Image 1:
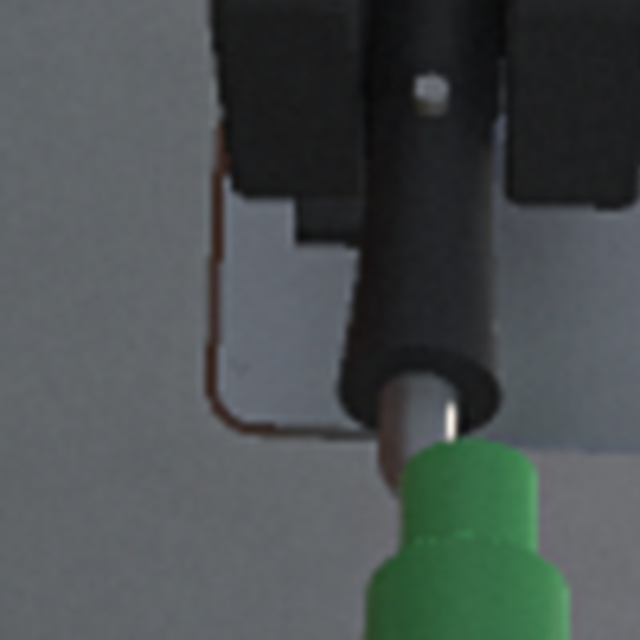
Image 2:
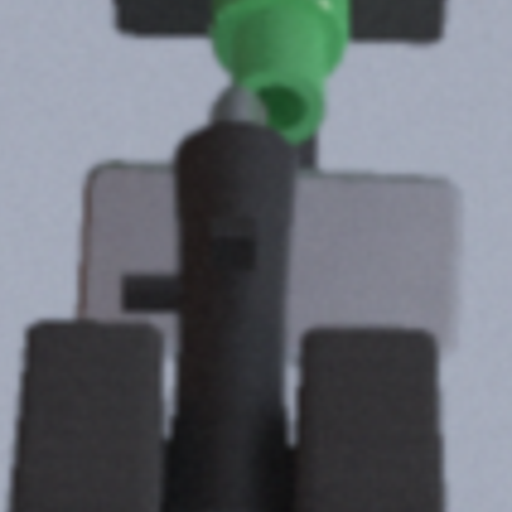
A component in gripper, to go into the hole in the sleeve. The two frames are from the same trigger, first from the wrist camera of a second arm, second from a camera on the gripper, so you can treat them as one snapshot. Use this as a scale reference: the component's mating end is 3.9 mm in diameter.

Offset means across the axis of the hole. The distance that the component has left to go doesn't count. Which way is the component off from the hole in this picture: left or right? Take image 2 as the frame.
left

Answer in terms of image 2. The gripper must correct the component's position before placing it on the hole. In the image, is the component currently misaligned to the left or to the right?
To the left

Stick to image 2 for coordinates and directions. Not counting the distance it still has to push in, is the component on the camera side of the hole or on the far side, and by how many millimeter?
On the camera side, 1.3 mm.

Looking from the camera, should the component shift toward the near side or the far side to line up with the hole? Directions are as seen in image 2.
Far side

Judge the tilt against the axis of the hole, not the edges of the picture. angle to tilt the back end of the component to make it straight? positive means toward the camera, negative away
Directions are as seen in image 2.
+7°

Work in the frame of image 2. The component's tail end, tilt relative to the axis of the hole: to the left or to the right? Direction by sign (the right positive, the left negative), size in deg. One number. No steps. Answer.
1
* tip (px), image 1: [414, 494]
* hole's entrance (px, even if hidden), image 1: [469, 483]
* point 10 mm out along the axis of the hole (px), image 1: [472, 336]
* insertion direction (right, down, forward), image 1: [-0.02, 0.80, -0.60]
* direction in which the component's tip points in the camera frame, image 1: [-0.03, 0.86, -0.51]
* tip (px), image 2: [237, 95]
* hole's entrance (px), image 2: [277, 108]
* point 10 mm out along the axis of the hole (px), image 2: [274, 208]
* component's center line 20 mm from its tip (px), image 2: [231, 330]
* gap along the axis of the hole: 0.3 mm
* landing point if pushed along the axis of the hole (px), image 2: [237, 92]
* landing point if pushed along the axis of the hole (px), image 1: [414, 499]

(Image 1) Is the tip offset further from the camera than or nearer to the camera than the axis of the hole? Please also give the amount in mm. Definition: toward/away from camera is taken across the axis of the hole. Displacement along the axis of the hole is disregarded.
1.4 mm further

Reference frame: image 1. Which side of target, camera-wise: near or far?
Far.
